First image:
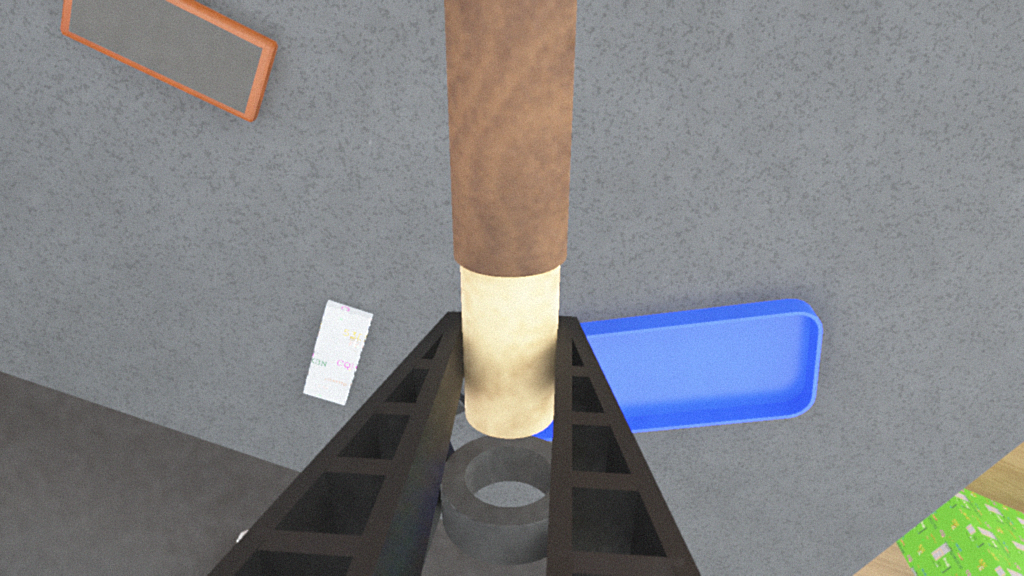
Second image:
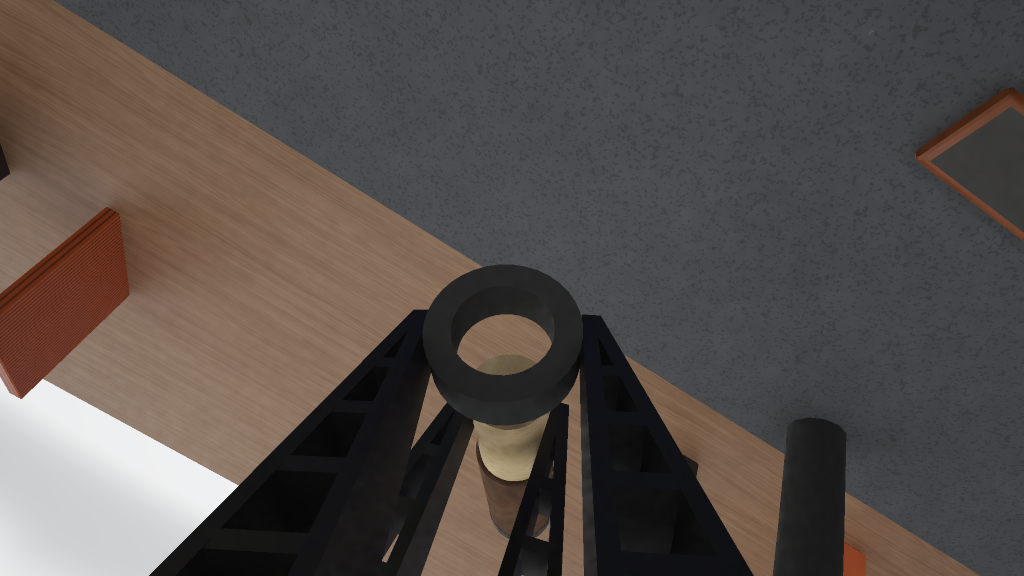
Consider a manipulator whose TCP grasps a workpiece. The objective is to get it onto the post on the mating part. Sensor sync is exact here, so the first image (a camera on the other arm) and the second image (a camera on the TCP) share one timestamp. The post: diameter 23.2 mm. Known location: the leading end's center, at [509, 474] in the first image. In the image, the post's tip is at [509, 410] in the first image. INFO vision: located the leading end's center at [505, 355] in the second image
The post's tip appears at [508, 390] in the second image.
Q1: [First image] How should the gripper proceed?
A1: It's lined up and straight, so guide it straight on.
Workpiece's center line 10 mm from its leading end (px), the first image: [509, 503]
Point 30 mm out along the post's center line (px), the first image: [509, 499]
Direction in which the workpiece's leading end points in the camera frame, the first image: [0.00, -0.91, -0.41]
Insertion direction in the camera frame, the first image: [0.00, -0.91, -0.41]
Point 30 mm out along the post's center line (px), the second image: [503, 335]
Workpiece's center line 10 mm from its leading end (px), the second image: [503, 335]
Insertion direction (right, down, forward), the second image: [0.04, 0.57, 0.82]
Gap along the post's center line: 20.9 mm
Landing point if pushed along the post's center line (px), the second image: [508, 391]
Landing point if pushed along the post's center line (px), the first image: [509, 411]
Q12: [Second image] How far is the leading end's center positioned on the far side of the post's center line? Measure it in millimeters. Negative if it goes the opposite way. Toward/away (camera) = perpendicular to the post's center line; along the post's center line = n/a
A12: -0.3
